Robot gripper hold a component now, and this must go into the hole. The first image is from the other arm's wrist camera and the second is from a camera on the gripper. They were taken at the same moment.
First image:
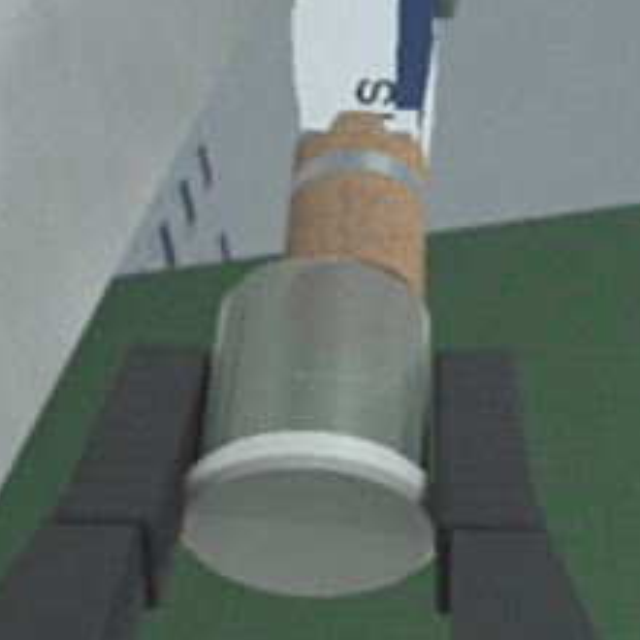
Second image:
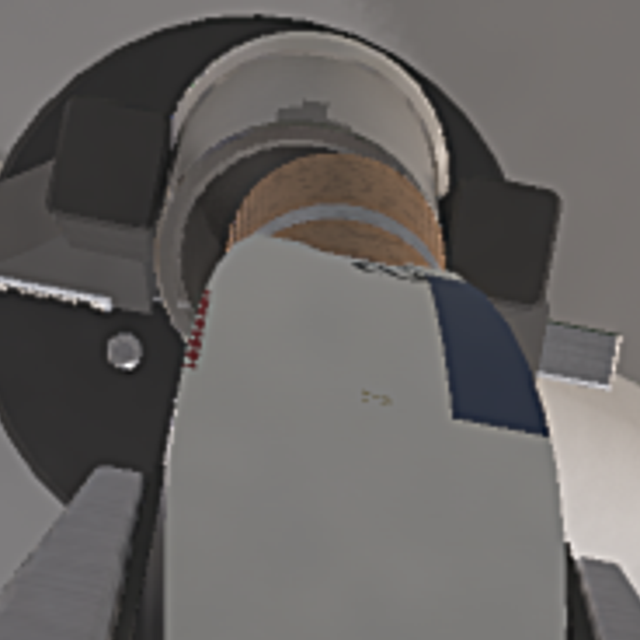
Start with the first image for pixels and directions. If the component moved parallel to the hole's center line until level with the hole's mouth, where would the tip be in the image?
(348, 339)
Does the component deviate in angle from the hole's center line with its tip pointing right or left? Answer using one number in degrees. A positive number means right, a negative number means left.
0.0
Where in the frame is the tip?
(350, 305)
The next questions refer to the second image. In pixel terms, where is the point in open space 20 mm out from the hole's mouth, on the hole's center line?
(291, 347)
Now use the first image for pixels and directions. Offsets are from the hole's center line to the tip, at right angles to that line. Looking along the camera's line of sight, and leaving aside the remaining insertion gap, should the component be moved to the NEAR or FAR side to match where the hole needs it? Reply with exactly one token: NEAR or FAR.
NEAR
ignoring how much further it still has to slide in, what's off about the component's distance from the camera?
it's too far
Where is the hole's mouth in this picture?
(325, 323)
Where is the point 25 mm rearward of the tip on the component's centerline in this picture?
(359, 162)
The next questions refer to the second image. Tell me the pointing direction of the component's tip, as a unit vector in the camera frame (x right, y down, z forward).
[-0.02, -0.34, 0.94]
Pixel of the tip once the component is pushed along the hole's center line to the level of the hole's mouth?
(336, 234)
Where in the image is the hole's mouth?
(298, 262)
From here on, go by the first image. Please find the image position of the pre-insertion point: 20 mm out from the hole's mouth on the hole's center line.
(334, 200)
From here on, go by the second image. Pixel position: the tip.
(335, 254)
